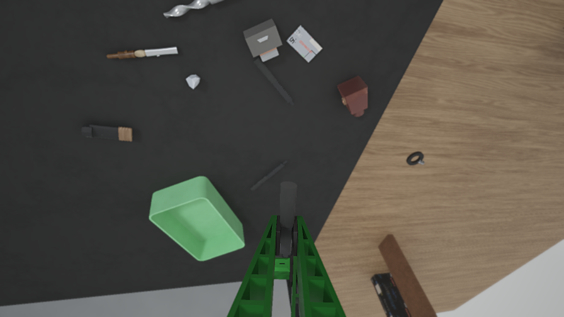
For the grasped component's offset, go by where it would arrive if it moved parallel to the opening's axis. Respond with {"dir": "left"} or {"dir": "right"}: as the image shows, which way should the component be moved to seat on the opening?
{"dir": "left"}
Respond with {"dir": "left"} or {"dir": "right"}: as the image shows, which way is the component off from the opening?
{"dir": "right"}
